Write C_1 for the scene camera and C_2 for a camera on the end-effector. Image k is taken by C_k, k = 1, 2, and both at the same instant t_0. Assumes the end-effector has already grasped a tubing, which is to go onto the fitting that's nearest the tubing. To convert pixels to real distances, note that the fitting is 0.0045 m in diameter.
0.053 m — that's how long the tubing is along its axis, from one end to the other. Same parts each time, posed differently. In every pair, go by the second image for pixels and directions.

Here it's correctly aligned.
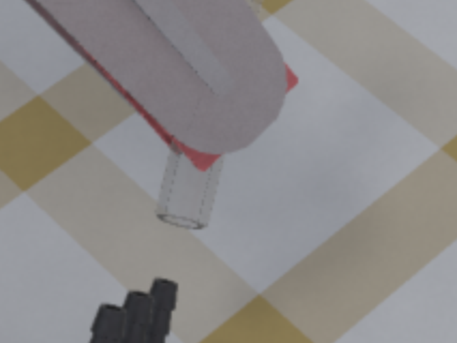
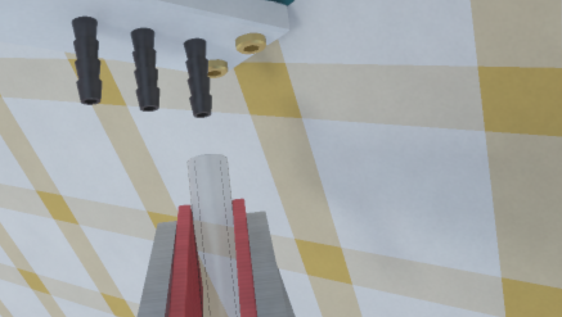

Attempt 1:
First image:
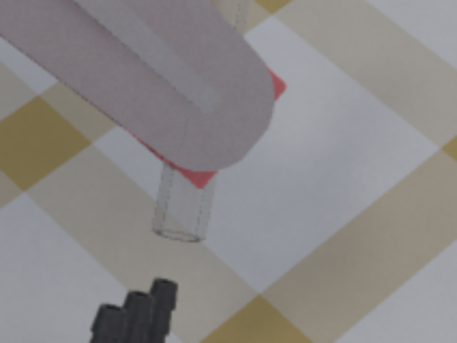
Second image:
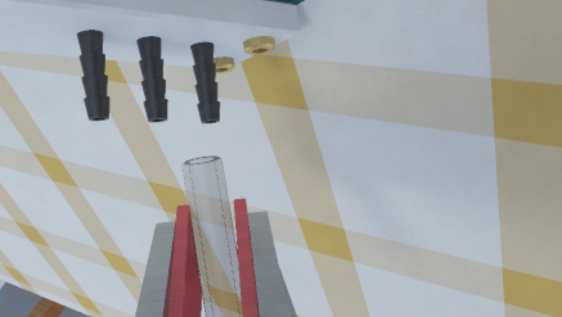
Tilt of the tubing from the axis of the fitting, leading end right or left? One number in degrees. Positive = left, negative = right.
2.9

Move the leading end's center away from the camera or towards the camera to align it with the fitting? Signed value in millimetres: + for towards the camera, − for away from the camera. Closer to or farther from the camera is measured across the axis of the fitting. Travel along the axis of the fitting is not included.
-0.8

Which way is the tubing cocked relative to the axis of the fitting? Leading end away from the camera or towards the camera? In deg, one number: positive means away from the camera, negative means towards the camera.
1.9
